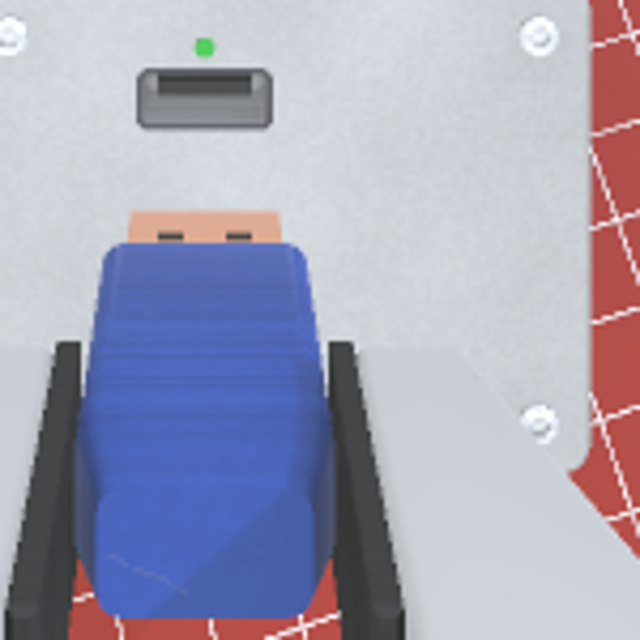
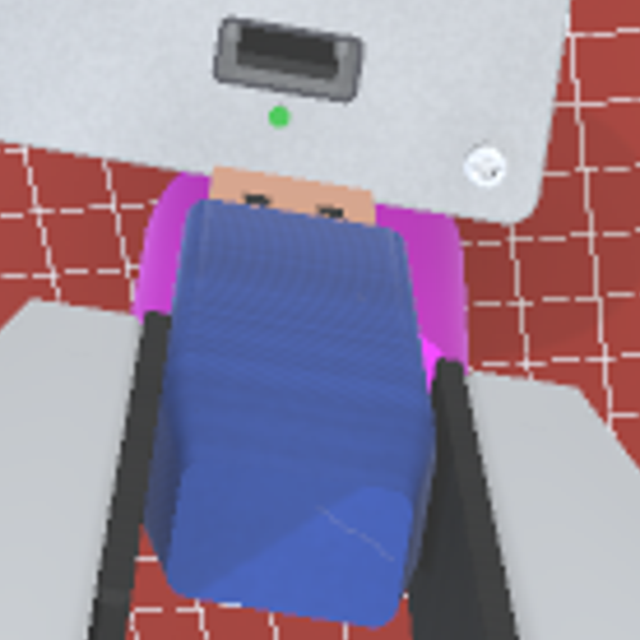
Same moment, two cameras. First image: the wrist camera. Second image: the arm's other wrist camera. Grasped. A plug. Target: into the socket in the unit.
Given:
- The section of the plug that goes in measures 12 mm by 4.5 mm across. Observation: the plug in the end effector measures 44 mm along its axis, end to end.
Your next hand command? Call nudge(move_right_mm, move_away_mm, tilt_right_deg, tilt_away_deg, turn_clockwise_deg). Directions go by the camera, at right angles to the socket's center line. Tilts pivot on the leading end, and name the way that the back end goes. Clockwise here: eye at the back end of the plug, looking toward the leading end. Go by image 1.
nudge(0.0, 0.0, 0, 0, 0)
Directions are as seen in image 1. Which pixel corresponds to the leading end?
(204, 237)
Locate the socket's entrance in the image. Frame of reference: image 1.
(204, 99)
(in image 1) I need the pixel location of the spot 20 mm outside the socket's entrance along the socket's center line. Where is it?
(204, 168)
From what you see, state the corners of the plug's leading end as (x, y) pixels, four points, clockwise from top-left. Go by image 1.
(130, 209), (279, 209), (279, 265), (130, 265)
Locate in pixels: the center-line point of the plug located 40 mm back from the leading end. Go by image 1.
(204, 514)
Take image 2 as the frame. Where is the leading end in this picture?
(288, 206)
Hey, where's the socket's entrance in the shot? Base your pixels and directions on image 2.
(288, 59)
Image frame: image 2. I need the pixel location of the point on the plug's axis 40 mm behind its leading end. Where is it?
(289, 501)
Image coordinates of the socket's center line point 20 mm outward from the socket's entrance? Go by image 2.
(288, 133)
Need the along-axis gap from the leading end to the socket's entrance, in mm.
36 mm
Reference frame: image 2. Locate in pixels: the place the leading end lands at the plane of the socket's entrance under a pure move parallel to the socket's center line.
(288, 59)
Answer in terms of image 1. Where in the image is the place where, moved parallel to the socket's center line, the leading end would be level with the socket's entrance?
(204, 99)
